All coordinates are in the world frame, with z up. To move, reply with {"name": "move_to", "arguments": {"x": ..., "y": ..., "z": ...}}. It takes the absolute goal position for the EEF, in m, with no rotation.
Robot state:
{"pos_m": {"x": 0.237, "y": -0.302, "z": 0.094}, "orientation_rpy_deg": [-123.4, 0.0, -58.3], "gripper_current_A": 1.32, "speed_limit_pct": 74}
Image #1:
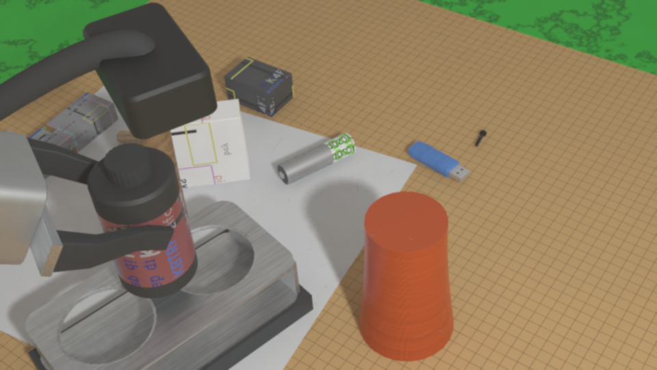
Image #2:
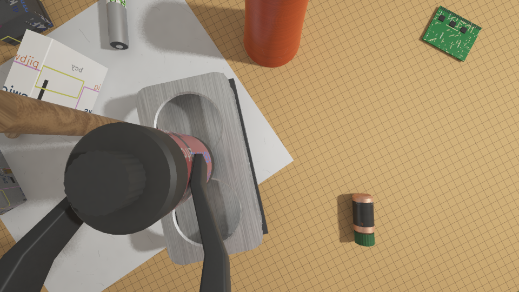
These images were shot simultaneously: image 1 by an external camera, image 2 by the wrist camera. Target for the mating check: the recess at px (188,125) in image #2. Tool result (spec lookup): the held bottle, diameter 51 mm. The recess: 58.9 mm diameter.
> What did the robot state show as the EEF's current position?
{"x": 0.237, "y": -0.302, "z": 0.094}
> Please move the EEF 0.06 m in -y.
{"name": "move_to", "arguments": {"x": 0.237, "y": -0.362, "z": 0.094}}
